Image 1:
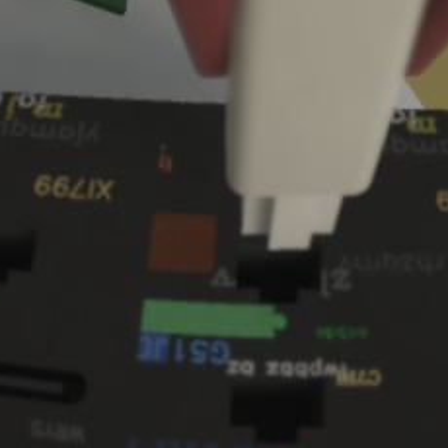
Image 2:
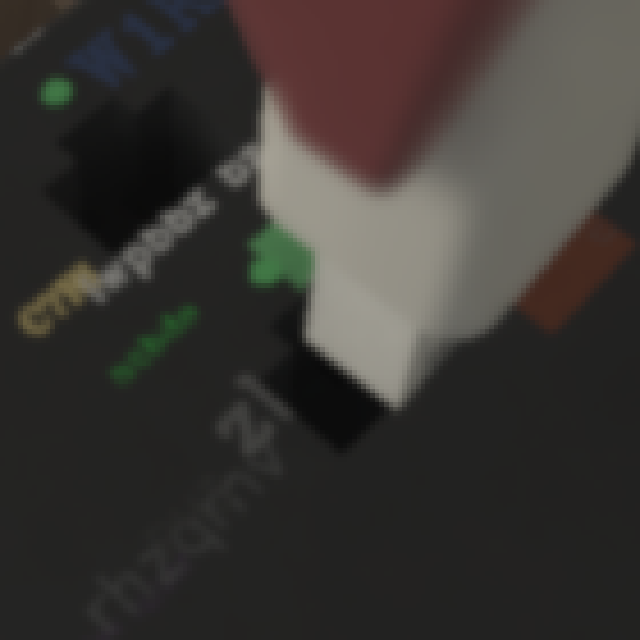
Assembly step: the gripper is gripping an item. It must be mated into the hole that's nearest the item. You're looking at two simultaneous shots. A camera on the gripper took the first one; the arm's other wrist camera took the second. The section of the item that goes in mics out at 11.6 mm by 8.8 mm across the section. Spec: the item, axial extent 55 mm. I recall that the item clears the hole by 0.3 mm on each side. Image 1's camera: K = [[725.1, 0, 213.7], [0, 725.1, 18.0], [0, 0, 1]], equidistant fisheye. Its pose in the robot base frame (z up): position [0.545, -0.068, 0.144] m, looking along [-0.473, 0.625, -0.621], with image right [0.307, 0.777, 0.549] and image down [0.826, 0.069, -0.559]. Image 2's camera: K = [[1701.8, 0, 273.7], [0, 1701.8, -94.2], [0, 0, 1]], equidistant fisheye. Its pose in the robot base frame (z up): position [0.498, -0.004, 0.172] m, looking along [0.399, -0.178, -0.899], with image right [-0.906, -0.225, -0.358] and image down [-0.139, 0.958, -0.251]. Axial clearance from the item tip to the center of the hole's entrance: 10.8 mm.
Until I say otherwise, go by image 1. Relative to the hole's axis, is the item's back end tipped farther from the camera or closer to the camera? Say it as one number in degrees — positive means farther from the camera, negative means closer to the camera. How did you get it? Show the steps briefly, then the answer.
Tip at [285, 212]
30 mm back along its center line: [310, 60]
If it were straight, that would be at [310, 66]
The difference has a component of 5.4 px farther from the camera
At about 7.6 px/mm, that's 5.4 / 7.6 = 0.7 mm
Its back end leans asin(0.7 / 30) = 1° that way, so its tip points closer to the camera
So: 1
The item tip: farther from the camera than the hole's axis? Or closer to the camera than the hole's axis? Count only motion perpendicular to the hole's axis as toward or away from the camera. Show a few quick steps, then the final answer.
Image 1: tip at [285, 212], hole at [279, 266]
Image 2: tip at [414, 305], hole at [364, 355]
Let g be the gap along the axis, d the offset away from image 1's camera, and s the offset to the right in image 1
s ≈ -0.4 mm
In image 1 it looks 7.1 mm out along the axis: 0.42 g + 0.91 d = 7.1
In image 2 it looks 3.3 mm out along the axis: 0.44 g - 0.61 d - 0.66 s = 3.3
Solving: g = 10.8 mm, d = 2.8 mm
So: Farther
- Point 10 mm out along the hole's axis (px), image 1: [285, 234]
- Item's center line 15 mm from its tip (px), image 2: [447, 172]
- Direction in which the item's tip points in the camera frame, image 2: [-0.04, 0.64, 0.77]
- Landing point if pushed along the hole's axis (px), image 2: [398, 384]
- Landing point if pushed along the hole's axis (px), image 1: [279, 248]
